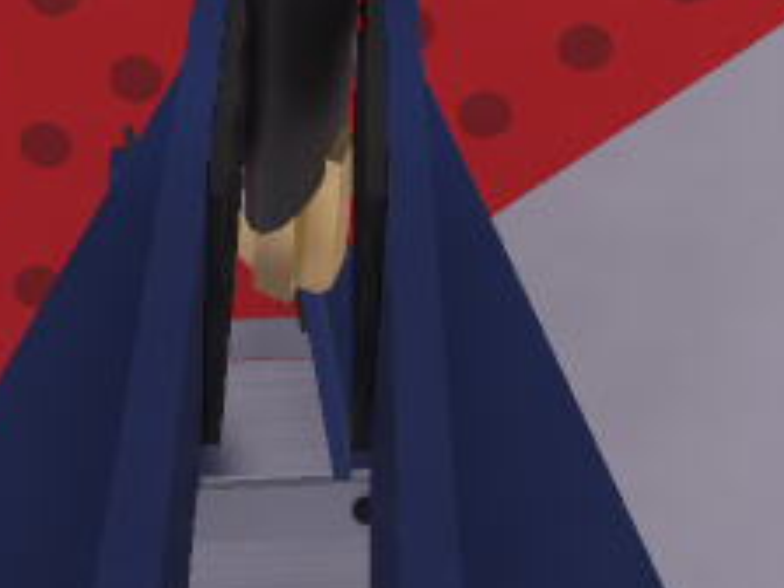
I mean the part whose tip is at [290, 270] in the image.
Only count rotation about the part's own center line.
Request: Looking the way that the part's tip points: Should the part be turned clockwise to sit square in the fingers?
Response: No

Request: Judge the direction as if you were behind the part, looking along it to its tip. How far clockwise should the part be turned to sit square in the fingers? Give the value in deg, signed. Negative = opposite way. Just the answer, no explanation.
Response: -20.6

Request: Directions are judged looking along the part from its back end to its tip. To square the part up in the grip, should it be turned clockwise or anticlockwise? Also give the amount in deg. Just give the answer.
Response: Anticlockwise, 20.6°
